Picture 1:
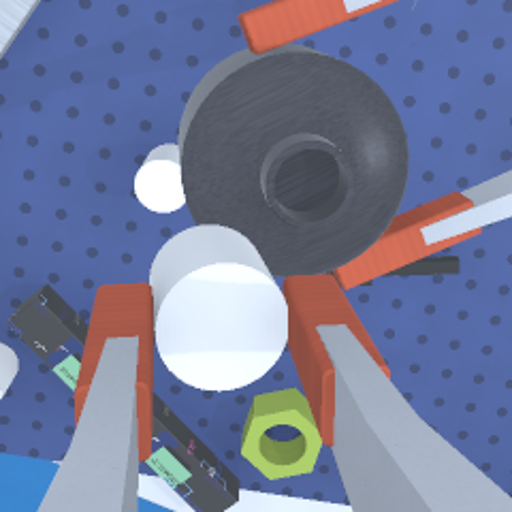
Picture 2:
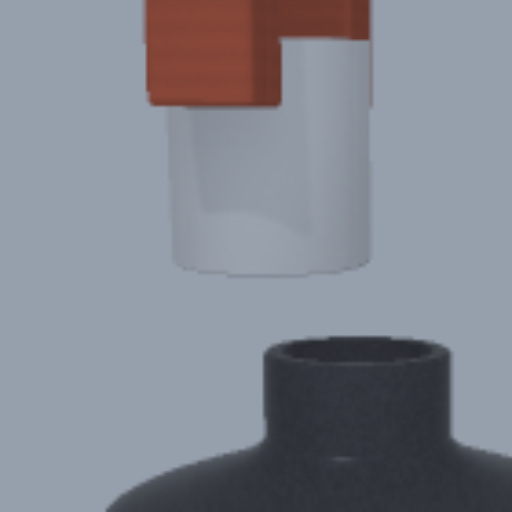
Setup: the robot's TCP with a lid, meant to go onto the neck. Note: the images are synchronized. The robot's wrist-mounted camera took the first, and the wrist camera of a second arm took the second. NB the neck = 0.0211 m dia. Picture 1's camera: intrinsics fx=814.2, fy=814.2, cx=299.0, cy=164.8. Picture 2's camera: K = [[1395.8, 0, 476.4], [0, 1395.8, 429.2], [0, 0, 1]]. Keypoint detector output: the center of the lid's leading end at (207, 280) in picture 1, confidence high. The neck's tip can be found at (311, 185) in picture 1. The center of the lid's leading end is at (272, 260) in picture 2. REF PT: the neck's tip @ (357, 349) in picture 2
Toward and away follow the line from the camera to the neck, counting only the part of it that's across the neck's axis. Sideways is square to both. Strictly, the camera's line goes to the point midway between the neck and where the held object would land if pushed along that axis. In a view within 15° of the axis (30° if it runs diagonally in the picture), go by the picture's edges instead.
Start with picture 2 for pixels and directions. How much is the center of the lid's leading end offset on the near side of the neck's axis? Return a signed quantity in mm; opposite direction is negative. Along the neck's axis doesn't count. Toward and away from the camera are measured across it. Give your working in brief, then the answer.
Picture 2: leading end at (272, 260), neck at (357, 349)
Picture 1: leading end at (207, 280), neck at (311, 185)
Let g be the gap along the axis, d the offset away from picture 2's camera, and s the offset to the right in picture 2
s ≈ -10.0 mm
In picture 2 it looks 11.6 mm out along the axis: 0.99 g + 0.16 d + 0.01 s = 11.6
In picture 1 it looks -30.8 mm across the axis (right is positive): -0.95 d + 0.3 s = -30.8
Solving: g = 7.1 mm, d = 29.3 mm
Answer: -29.3
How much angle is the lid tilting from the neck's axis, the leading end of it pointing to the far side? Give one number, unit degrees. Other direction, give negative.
3
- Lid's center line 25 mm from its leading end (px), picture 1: (221, 322)
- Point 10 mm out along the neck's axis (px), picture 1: (319, 196)
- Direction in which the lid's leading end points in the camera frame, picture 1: [-0.22, -0.19, 0.96]
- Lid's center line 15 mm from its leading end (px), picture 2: (269, 143)
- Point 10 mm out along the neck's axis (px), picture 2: (357, 260)
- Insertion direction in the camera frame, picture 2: [-0.01, 0.98, 0.21]
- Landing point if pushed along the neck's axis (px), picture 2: (273, 315)
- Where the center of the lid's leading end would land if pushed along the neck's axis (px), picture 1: (205, 269)
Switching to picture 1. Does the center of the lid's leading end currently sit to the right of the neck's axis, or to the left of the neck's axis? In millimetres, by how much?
Left, 29.5 mm
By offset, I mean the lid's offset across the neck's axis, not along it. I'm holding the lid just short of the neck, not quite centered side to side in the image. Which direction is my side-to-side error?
Leftward.
